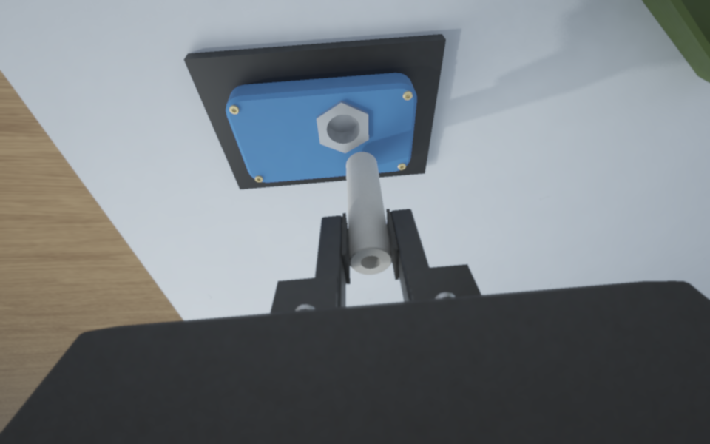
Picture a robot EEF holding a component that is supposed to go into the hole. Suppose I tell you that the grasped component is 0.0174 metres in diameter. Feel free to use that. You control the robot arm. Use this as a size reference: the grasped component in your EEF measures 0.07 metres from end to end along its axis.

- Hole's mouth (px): [343, 129]
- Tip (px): [361, 165]
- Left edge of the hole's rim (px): [326, 131]
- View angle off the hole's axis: 33 deg
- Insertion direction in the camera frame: [-0.08, -0.75, 0.66]
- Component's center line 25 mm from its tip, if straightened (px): [366, 196]
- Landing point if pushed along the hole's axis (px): [360, 159]

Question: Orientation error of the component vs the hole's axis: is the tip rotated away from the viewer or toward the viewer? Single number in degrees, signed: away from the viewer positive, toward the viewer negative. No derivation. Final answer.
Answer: 6

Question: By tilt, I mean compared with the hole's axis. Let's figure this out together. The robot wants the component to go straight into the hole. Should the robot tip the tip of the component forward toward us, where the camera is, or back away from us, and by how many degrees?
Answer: Forward toward us, 6 degrees.

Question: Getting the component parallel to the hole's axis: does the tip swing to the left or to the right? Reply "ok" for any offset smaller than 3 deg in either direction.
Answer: ok

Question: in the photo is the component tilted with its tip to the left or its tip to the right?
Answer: right

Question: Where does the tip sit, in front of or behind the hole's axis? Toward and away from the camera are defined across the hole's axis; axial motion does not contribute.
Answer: Behind
